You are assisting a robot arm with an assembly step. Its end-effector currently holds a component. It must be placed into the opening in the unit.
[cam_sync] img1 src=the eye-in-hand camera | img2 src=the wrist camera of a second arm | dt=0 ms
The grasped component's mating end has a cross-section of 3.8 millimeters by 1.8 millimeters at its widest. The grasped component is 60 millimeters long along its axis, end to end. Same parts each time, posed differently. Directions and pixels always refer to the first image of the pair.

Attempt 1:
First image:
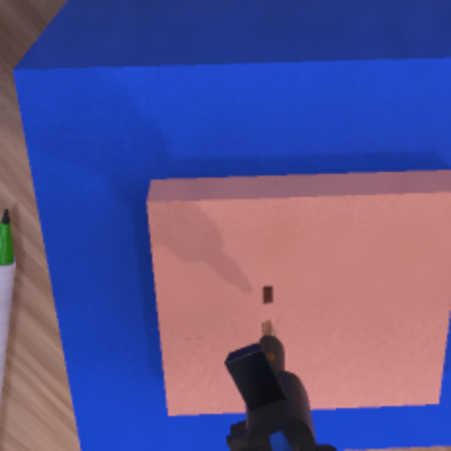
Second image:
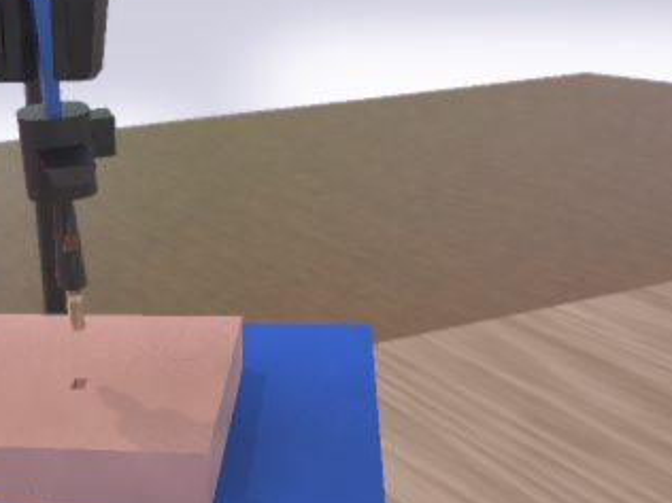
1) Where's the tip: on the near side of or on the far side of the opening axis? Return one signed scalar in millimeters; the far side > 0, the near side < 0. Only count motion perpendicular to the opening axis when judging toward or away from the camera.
1
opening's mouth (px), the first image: (267, 295)

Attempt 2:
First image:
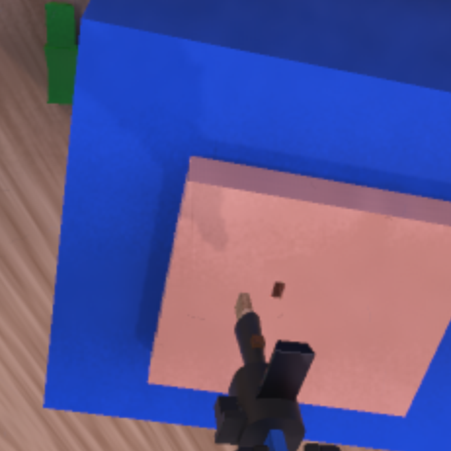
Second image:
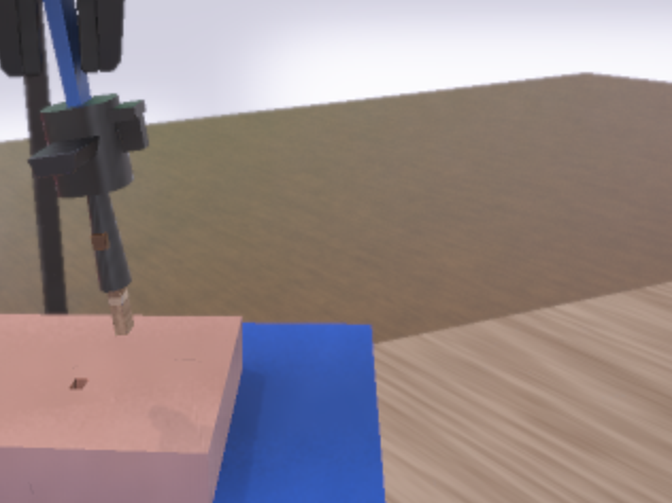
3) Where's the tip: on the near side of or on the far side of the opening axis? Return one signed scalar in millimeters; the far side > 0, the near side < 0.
-7
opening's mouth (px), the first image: (278, 290)

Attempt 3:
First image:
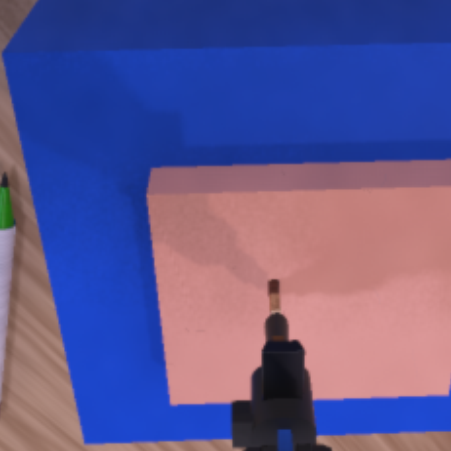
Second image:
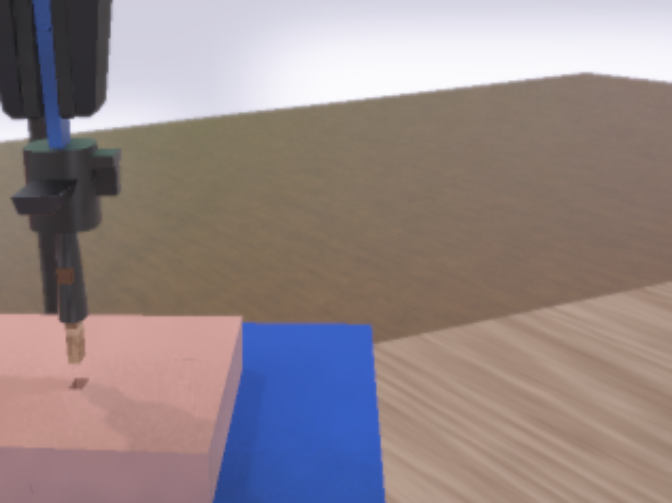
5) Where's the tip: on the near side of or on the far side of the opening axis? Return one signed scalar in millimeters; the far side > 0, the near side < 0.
0
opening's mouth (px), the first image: (273, 288)

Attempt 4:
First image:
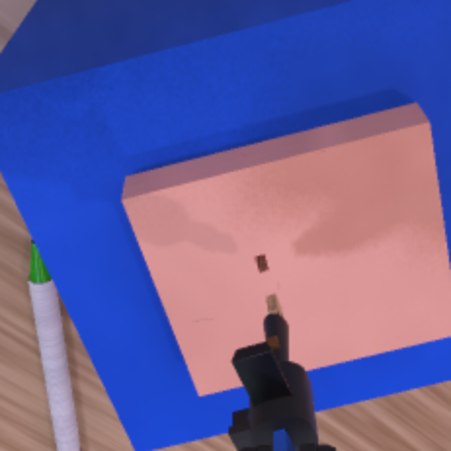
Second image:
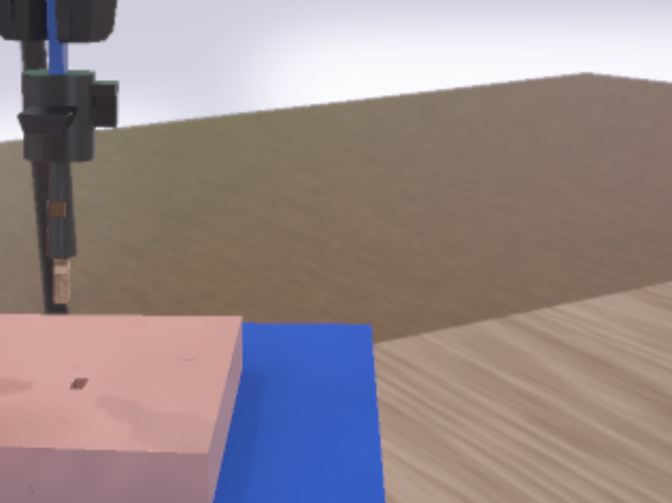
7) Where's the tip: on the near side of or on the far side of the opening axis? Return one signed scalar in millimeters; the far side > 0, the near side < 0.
0
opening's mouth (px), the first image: (261, 263)
